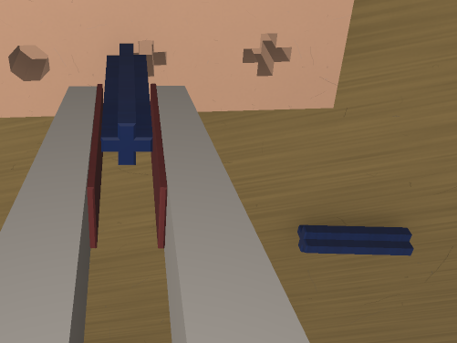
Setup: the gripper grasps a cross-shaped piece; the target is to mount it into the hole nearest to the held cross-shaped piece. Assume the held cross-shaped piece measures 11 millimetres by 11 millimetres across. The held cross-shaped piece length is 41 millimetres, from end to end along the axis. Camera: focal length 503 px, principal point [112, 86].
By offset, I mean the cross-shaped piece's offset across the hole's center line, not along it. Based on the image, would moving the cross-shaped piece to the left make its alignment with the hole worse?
Yes
